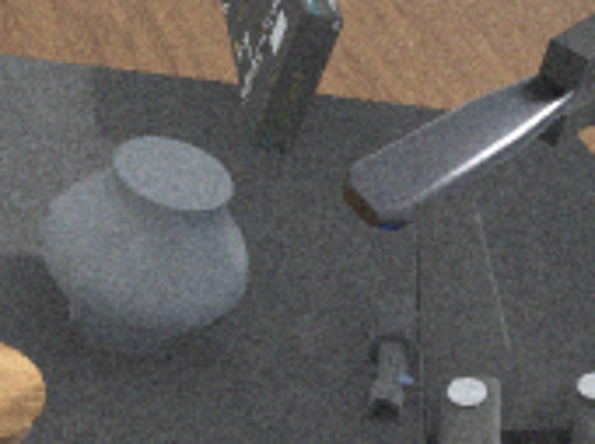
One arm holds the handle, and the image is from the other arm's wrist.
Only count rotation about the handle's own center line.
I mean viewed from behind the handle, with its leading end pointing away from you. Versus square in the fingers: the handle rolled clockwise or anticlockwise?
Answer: anticlockwise

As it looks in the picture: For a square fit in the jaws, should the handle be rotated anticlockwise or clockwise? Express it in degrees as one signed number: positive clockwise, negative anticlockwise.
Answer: -15

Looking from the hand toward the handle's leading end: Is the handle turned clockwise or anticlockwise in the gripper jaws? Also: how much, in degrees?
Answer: 15 degrees anticlockwise

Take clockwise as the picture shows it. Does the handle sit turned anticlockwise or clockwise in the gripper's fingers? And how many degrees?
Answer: 15 degrees clockwise
